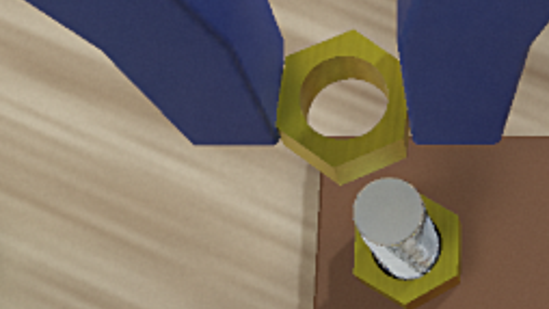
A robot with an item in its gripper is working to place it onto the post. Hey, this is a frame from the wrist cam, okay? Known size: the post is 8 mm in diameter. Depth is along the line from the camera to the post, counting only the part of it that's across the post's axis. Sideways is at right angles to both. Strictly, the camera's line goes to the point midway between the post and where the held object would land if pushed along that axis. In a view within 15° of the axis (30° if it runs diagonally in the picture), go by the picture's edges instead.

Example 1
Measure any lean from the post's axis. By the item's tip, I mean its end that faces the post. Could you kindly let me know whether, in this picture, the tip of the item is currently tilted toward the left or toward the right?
The tip is tilted toward the left.
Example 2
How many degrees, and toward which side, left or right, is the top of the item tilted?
3.3 degrees, right
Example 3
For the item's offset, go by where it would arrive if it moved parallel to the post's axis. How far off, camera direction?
9 mm too far from the camera.
